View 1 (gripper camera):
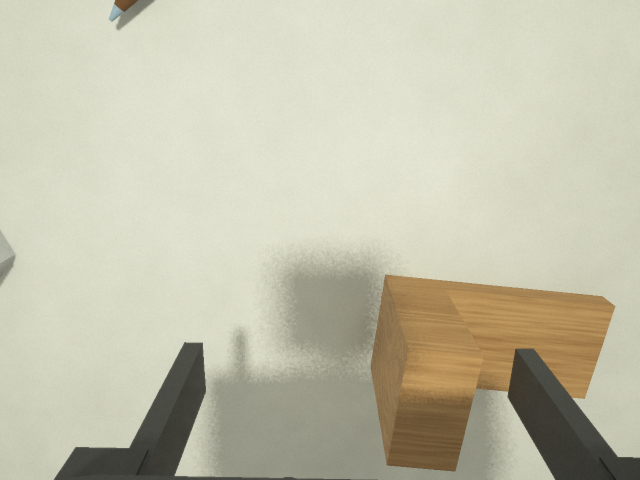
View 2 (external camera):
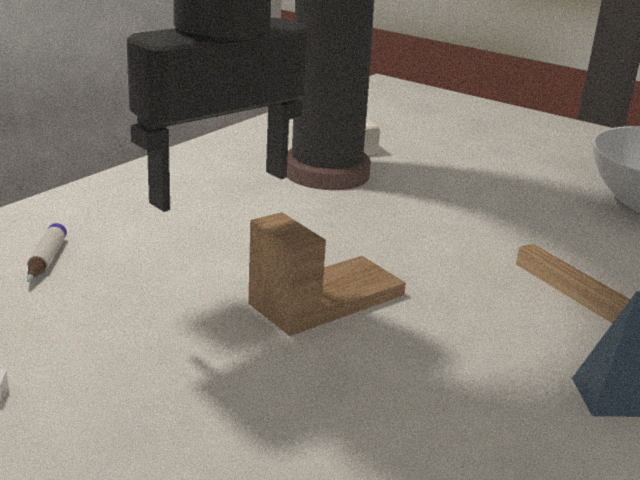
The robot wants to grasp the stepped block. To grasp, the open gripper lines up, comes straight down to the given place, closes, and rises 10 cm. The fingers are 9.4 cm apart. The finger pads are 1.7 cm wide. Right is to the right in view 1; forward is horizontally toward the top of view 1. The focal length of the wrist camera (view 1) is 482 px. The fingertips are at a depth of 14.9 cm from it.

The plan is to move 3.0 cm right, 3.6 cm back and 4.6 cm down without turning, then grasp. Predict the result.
It's held firmly, and lifts cleanly.

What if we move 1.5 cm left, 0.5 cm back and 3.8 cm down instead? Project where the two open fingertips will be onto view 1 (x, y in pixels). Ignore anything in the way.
[190, 320] and [432, 324]

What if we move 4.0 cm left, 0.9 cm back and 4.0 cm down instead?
[128, 327] and [367, 331]

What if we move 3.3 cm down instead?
[226, 314] and [476, 319]

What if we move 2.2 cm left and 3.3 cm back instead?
[147, 450] and [431, 456]

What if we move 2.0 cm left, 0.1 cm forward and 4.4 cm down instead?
[180, 300] and [419, 304]

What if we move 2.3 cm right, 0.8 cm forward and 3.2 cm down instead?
[285, 296] and [542, 301]
